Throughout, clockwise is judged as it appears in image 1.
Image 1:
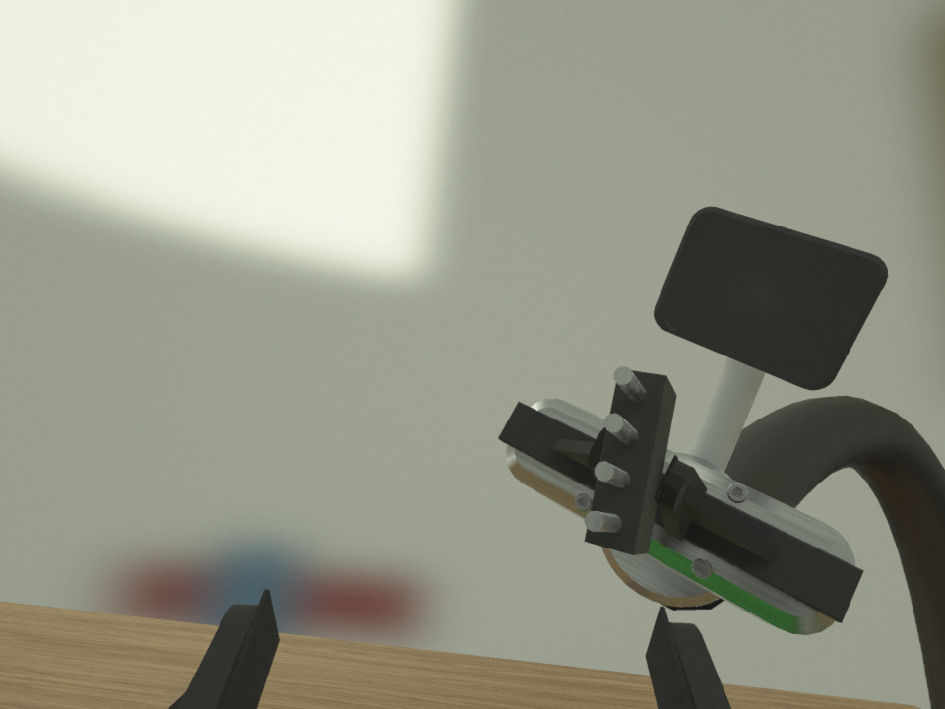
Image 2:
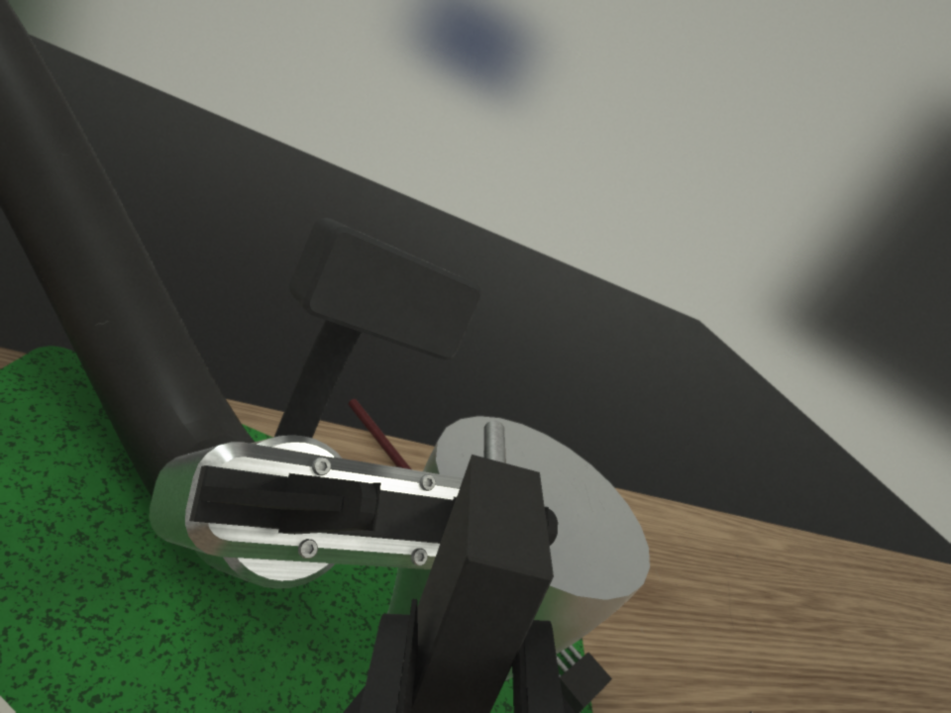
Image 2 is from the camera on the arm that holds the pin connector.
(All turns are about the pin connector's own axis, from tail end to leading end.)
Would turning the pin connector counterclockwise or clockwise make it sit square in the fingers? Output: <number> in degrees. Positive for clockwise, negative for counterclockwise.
14.6
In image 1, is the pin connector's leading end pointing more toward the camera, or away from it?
Toward
